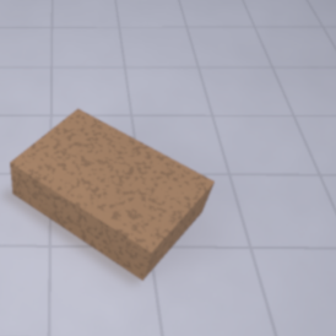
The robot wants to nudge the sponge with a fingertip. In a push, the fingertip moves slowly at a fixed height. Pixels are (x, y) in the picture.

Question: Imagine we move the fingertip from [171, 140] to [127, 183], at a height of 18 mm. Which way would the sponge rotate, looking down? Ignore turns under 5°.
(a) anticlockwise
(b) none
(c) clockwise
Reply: c
